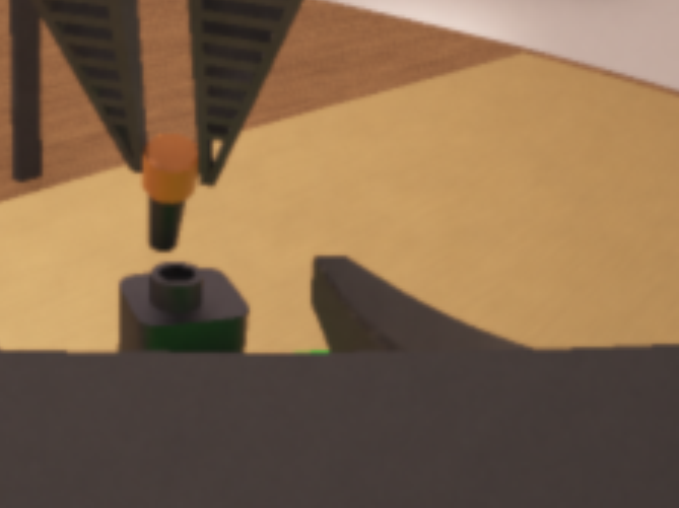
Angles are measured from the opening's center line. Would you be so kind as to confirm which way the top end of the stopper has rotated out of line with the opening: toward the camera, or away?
Toward
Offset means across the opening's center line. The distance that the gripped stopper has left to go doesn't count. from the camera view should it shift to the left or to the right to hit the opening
to the right
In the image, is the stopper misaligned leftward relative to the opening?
Yes
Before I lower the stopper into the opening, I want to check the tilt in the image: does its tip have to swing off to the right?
Yes
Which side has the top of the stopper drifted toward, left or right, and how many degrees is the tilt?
Right, 2.8°
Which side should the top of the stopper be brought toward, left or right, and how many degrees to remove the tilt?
Left, 2.8°
